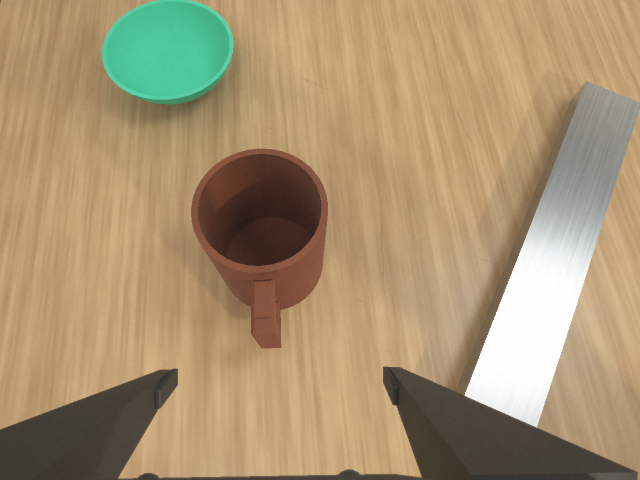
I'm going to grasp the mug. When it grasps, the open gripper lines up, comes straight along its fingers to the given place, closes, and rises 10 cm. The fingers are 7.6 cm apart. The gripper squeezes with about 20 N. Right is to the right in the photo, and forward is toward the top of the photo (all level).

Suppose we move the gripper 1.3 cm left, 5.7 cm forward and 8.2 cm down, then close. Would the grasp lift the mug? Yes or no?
Yes
